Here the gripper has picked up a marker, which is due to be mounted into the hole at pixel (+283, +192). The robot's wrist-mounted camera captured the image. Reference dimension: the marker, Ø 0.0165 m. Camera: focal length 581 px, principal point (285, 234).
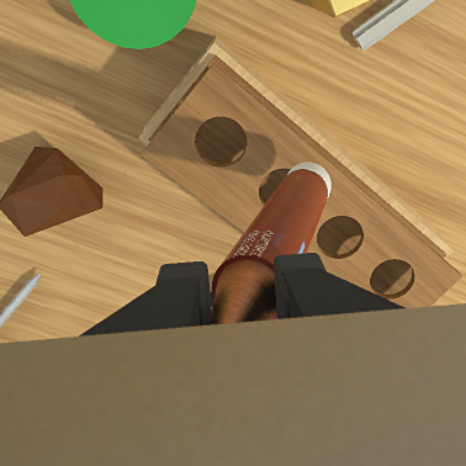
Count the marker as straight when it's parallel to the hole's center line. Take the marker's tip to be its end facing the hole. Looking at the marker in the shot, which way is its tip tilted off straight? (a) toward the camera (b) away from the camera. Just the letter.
b

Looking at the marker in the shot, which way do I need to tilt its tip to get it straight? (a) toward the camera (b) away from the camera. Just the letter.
a

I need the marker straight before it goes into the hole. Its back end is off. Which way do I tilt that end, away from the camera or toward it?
Away from the camera.

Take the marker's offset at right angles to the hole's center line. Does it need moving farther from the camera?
Yes.

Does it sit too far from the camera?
No.

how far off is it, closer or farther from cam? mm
closer, 9.1 mm

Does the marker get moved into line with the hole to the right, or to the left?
left

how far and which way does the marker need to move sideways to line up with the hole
10.0 mm left

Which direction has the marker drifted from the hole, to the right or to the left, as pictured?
It has drifted to the right.

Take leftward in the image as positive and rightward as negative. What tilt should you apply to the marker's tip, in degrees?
12°

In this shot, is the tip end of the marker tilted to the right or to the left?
It's tilted to the right.
